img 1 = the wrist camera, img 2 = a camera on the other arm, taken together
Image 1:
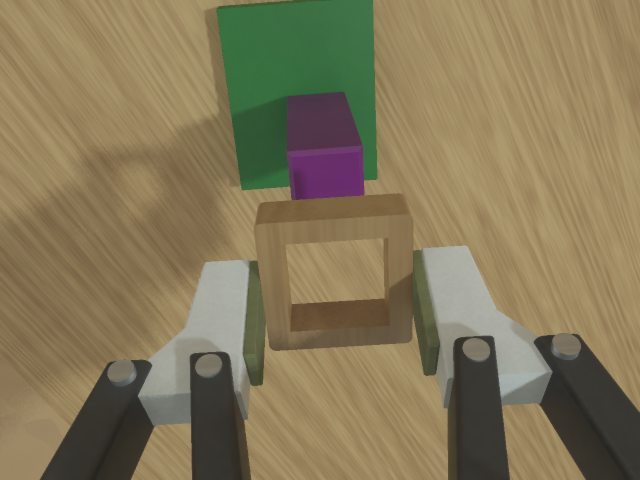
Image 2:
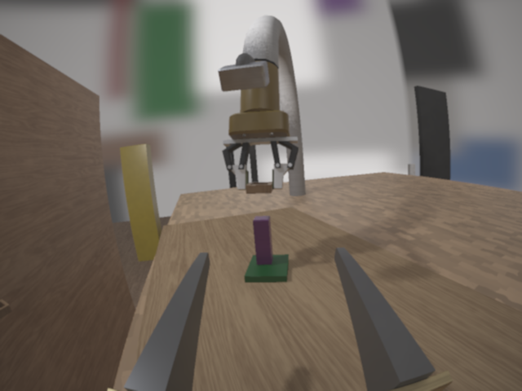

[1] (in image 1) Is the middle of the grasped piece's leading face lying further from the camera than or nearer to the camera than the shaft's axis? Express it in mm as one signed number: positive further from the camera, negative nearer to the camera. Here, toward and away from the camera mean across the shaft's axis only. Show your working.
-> Image 1: leading end at (335, 261), shaft at (327, 185)
Image 2: leading end at (260, 191), shaft at (261, 217)
Let g be the gap along the axis, d the offset away from image 1's camera, and s the offset to the right in image 1
s ≈ -0.6 mm
In image 1 it looks 16.3 mm out along the axis: 0.38 g + 0.93 d = 16.3
In image 2 it looks 32.4 mm out along the axis: 0.97 g + 0.26 d + 0.02 s = 32.4
Solving: g = 32.2 mm, d = 4.4 mm
Answer: 4.4
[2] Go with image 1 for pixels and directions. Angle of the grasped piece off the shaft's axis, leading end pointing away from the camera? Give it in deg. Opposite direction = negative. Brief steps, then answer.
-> Leading end at (335, 261)
10 mm back along its center line: (337, 286)
If it were straight, that would be at (338, 285)
The difference has a component of 0.5 px further from the camera
At about 4.23 px/mm, that's 0.5 / 4.23 = 0.1 mm
Its back end leans asin(0.1 / 10) = 1° that way, so its leading end points nearer to the camera
Answer: -1
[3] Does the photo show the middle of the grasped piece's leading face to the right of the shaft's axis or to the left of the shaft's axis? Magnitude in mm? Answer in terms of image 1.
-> 0.6 mm left
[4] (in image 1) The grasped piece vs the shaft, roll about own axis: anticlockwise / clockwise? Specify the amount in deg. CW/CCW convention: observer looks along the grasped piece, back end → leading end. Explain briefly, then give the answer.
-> Across its leading end, its midline runs from (265, 265) to (406, 256)
Matched to the shaft, that would run from (265, 265) to (406, 256)
So it's rolled about 0°
Answer: 0 deg
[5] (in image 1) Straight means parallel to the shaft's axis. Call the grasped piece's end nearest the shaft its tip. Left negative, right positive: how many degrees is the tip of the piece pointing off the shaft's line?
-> 2°
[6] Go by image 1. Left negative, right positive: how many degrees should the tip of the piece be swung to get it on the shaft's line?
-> -2°
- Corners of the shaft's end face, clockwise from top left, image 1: (291, 157), (358, 151), (361, 212), (297, 217)
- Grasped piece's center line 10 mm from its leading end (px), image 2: (259, 183)
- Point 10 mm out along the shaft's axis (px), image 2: (260, 210)
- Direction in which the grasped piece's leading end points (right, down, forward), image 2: [0.04, 0.99, 0.16]
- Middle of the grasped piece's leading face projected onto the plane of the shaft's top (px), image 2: (262, 216)
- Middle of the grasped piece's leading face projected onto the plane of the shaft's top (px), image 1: (327, 201)
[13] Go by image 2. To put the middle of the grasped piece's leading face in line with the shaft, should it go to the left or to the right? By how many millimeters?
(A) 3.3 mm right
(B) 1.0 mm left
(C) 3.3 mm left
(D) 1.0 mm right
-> B
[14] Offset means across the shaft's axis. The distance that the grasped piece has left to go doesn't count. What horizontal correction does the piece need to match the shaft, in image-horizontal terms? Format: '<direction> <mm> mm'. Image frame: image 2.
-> left 1.0 mm
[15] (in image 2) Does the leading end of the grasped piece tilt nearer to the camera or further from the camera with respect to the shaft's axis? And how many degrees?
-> 0 deg
